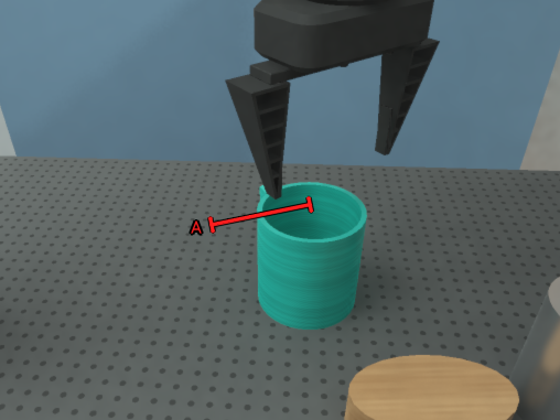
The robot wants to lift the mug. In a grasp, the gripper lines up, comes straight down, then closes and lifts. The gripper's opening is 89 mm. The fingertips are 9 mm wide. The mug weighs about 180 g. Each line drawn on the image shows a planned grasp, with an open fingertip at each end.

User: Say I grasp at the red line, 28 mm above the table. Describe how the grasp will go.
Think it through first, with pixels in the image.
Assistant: Open fingertips: (211, 224) and (309, 204)
Way in: clear.
Between the pads: nothing. They close 7 mm to the side of it.
Answer: The fingers miss it, and close on air.
